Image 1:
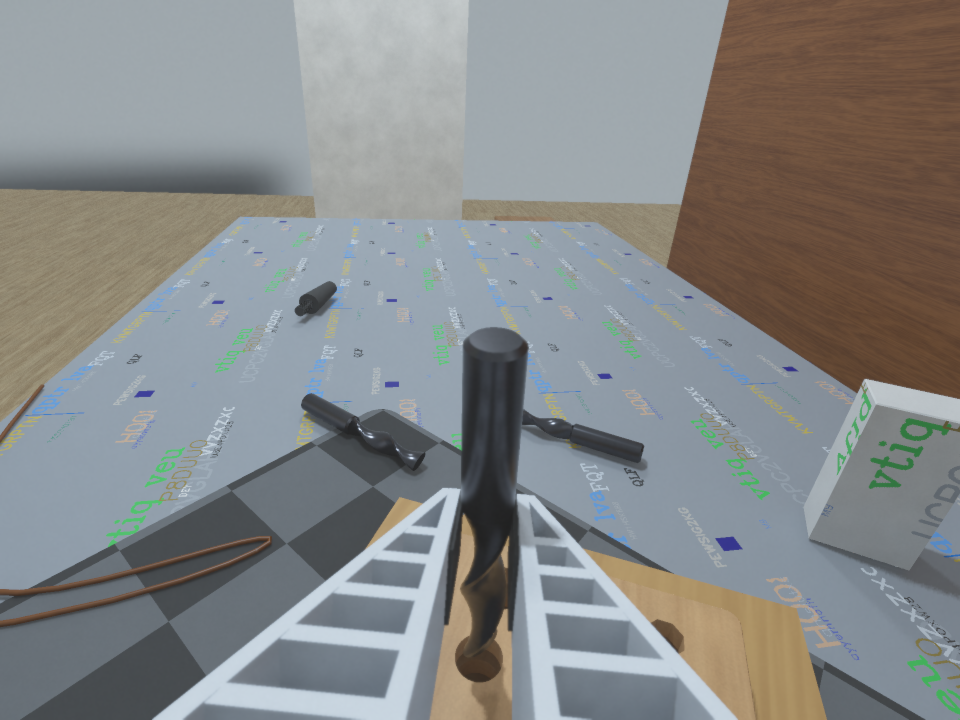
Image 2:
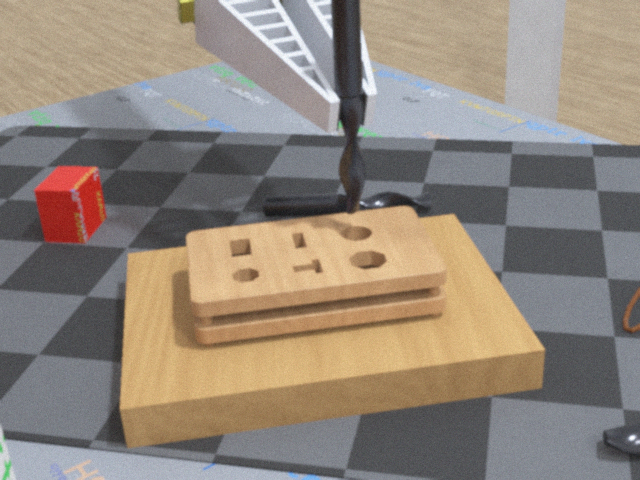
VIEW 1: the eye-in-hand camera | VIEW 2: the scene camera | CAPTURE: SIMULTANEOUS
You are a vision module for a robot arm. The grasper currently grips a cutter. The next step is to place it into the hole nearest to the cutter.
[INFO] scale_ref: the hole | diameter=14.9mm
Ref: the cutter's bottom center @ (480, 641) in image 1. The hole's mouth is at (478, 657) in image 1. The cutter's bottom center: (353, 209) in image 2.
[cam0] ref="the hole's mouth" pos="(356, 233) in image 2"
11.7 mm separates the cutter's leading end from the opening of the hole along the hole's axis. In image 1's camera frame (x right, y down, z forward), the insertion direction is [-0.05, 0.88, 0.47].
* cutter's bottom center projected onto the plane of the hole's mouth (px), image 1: (478, 664)
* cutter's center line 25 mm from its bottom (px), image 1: (483, 587)
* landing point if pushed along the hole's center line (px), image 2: (354, 231)

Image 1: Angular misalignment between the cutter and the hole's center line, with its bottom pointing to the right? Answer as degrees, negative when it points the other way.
1

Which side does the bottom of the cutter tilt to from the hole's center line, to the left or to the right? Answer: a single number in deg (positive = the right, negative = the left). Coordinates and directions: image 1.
1
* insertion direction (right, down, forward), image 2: [0.05, 0.88, 0.47]

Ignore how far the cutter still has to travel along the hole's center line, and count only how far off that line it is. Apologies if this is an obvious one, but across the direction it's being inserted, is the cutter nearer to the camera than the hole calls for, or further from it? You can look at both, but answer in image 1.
nearer

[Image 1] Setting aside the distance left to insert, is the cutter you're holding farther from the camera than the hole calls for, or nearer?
Nearer
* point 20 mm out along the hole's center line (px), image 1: (482, 615)

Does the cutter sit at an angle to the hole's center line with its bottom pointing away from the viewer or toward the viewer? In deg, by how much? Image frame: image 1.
3 degrees away

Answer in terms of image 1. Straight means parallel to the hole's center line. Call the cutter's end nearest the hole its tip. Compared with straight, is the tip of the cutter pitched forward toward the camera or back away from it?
The tip is pitched back away from the camera.
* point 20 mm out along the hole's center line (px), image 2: (355, 195)
